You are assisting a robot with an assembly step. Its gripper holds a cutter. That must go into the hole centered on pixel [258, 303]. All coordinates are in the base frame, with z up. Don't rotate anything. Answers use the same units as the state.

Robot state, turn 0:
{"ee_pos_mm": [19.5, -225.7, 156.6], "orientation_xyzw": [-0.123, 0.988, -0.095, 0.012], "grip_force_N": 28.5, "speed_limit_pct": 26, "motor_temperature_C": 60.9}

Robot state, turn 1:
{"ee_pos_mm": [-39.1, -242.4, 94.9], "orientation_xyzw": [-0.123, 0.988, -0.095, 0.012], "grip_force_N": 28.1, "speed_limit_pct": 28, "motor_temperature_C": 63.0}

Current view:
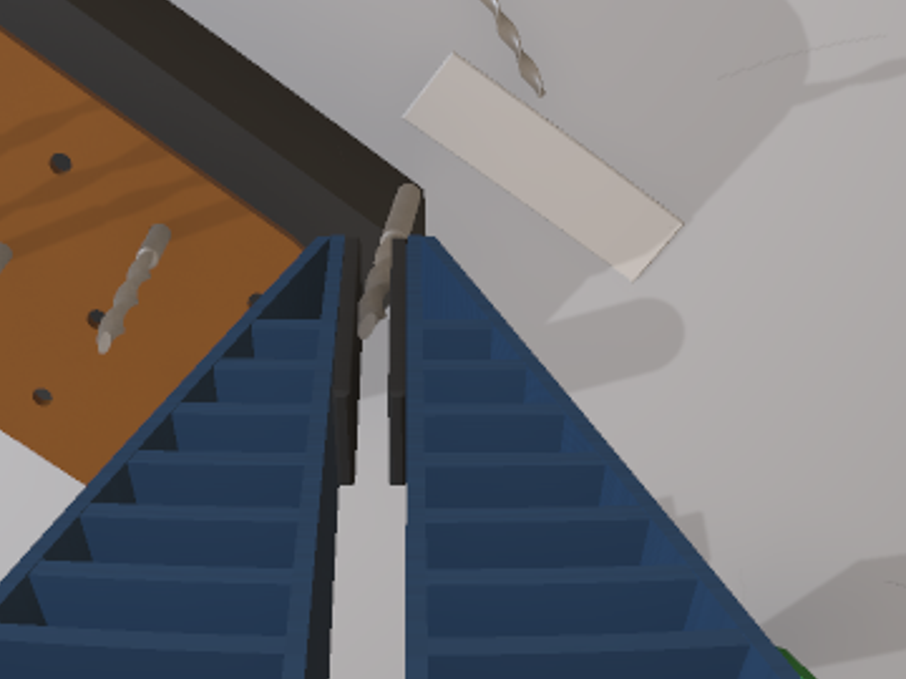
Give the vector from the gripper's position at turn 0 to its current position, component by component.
[-58.6, -16.7, -61.7]
